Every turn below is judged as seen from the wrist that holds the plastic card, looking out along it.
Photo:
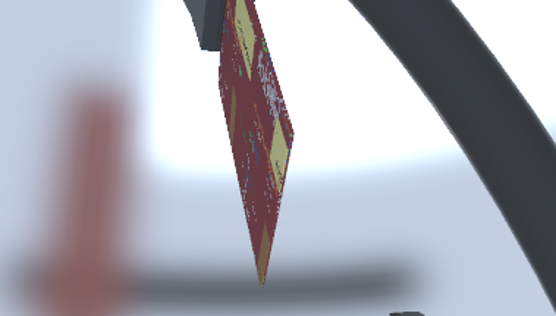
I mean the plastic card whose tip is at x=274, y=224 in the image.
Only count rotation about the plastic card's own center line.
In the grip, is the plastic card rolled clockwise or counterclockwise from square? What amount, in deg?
clockwise, 5°

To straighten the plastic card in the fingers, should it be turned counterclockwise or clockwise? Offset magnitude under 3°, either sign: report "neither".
counterclockwise
